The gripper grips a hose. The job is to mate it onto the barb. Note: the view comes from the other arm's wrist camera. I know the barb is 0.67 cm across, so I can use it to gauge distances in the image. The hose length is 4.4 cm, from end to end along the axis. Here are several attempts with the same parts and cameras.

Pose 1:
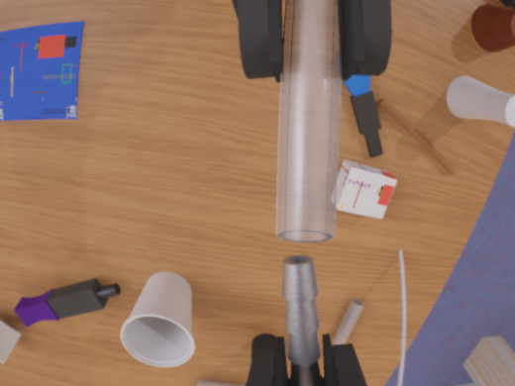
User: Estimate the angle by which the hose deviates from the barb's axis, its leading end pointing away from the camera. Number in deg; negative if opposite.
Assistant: -3

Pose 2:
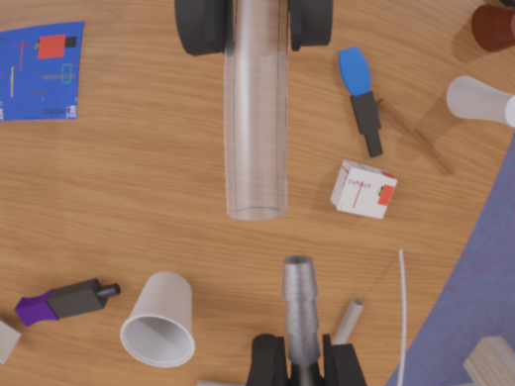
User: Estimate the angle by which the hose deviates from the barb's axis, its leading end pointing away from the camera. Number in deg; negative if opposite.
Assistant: 3

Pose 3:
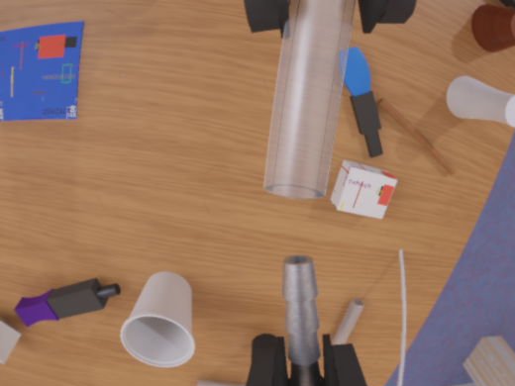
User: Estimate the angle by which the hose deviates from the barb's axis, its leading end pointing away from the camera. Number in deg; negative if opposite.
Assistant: 6
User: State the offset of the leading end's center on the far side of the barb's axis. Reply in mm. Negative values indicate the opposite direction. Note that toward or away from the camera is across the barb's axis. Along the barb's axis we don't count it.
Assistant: -1.4

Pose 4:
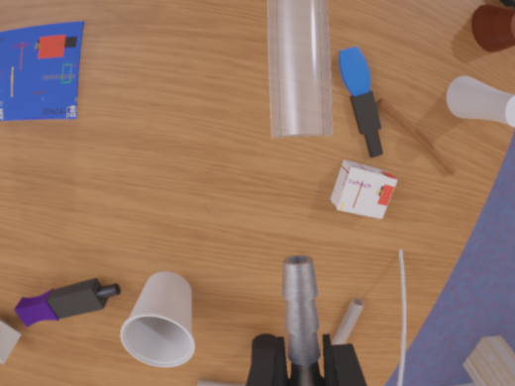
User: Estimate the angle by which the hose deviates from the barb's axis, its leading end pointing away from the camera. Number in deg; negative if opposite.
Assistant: 0
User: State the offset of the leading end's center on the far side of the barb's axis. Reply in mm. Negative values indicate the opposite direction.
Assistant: 0.5

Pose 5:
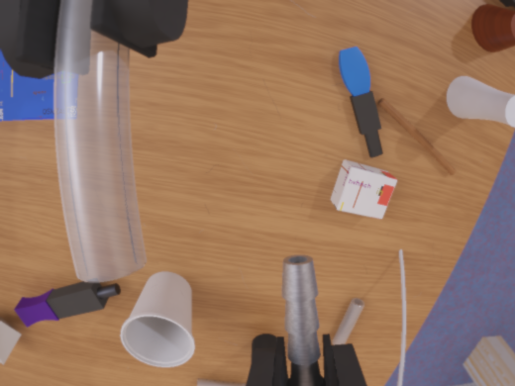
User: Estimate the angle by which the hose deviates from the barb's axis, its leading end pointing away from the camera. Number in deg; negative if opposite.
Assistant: -1
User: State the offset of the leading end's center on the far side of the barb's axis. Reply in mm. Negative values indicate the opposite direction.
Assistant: -10.4

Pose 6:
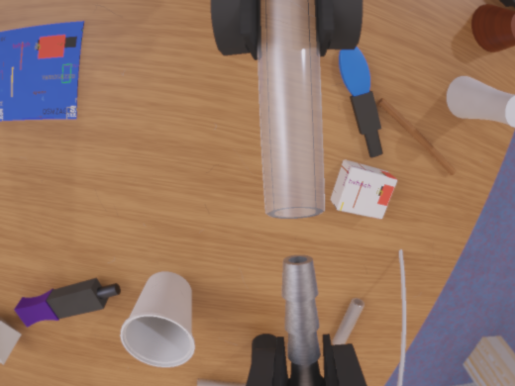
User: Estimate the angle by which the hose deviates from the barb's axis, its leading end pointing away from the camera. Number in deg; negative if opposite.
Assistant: 0
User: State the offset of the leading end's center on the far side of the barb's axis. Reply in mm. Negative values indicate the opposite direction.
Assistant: 0.0

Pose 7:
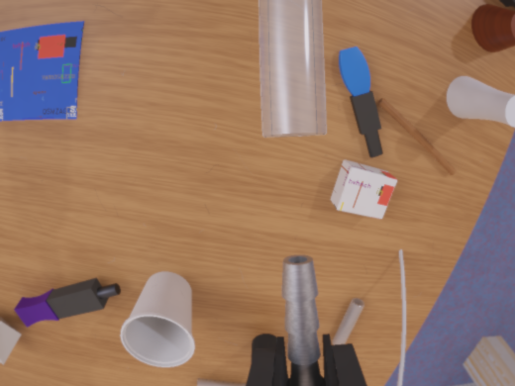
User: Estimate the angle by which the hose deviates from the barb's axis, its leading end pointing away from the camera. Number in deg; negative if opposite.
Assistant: 0
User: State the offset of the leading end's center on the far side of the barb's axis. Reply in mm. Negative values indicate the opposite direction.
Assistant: -2.1

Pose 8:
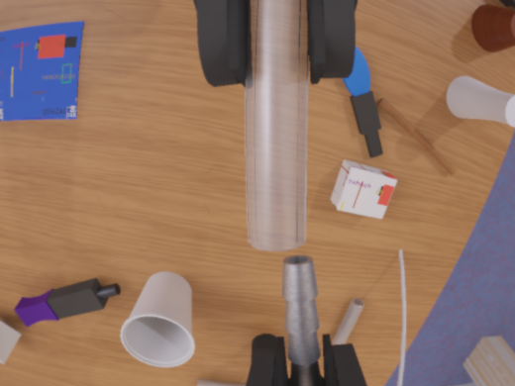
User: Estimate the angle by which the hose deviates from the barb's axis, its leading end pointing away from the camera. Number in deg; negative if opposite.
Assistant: 2
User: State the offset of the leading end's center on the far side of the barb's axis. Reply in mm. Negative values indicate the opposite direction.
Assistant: 0.8
